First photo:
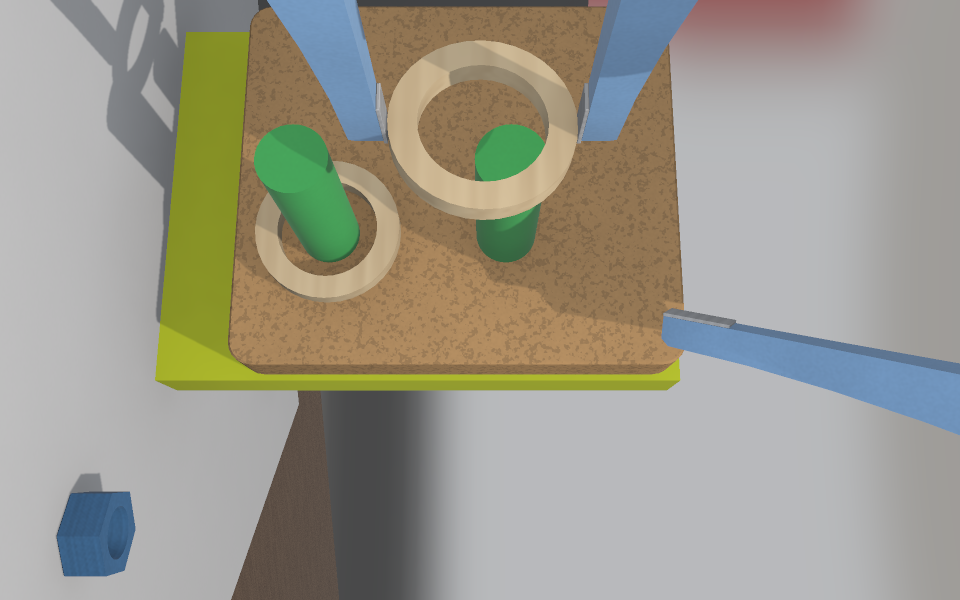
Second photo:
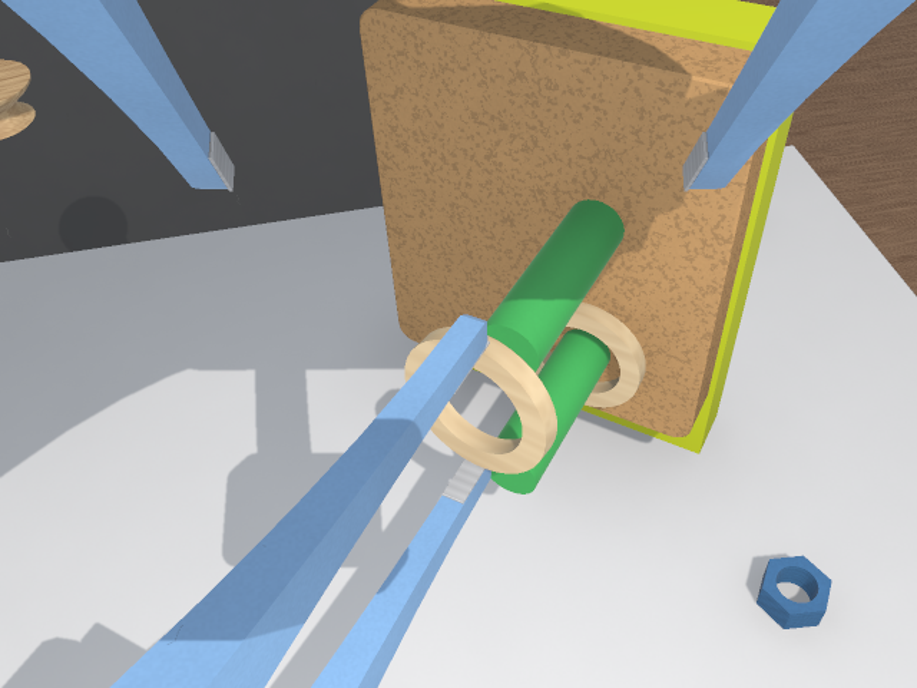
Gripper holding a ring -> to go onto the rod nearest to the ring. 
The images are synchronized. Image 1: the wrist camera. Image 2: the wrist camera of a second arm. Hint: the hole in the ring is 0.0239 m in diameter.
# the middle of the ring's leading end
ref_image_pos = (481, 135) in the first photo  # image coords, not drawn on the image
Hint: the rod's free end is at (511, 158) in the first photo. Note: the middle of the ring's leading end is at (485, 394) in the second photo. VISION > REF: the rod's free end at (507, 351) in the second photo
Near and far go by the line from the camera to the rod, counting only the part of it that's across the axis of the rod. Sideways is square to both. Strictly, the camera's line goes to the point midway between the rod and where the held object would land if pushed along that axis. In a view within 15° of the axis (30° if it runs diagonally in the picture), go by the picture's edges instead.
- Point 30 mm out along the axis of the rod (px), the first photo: (517, 84)
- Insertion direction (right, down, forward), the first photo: [0.00, 0.24, 0.97]
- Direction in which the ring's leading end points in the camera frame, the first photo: [-0.06, 0.33, 0.94]
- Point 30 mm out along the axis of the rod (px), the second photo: (435, 454)
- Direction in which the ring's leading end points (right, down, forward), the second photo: [0.56, -0.57, 0.60]
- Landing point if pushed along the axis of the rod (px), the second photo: (503, 368)
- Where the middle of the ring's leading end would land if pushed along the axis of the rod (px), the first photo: (481, 152)

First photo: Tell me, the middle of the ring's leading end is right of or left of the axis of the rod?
Left

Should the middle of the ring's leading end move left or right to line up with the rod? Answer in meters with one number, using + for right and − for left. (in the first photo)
0.0059

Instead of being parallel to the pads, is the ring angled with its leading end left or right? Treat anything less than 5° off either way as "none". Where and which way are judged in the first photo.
none

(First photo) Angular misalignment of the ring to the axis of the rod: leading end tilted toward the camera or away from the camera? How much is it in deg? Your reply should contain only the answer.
Toward, 5.1°

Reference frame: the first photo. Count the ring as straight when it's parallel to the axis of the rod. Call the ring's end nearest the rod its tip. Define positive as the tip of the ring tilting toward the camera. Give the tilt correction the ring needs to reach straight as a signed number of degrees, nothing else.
-5.1

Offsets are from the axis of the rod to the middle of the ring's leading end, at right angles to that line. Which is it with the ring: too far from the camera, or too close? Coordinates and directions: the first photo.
Too far from the camera, 0.9 mm.

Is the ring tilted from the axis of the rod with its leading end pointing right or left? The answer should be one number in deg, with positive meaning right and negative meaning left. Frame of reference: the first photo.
-3.1

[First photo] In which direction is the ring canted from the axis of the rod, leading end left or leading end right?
Left
